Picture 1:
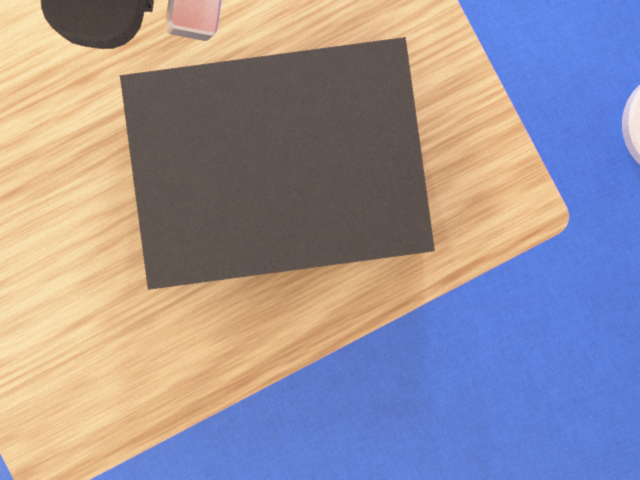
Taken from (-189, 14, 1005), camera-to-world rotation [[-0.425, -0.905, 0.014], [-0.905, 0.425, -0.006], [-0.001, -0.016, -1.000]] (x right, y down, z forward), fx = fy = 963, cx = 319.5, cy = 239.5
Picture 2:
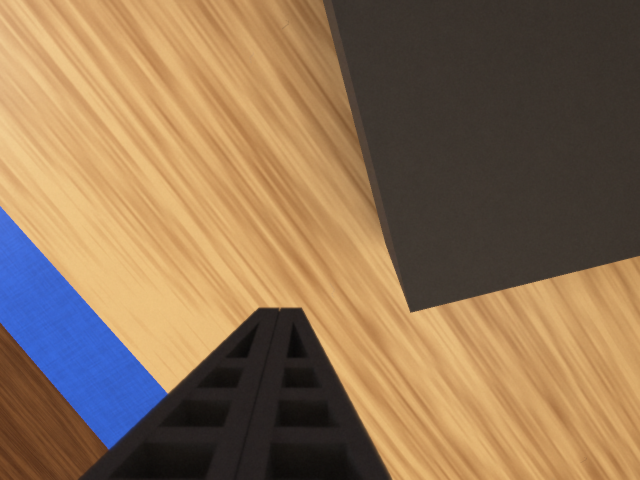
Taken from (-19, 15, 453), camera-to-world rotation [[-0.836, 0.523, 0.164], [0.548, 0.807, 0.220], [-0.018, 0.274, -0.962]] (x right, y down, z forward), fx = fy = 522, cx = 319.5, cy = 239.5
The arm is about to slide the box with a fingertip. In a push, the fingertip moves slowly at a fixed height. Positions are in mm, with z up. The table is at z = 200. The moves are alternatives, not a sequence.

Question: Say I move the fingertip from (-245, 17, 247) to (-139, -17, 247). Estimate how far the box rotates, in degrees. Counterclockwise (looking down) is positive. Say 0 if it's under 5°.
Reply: 20

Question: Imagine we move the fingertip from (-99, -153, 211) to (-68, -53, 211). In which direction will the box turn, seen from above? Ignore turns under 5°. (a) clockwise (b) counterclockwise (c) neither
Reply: b
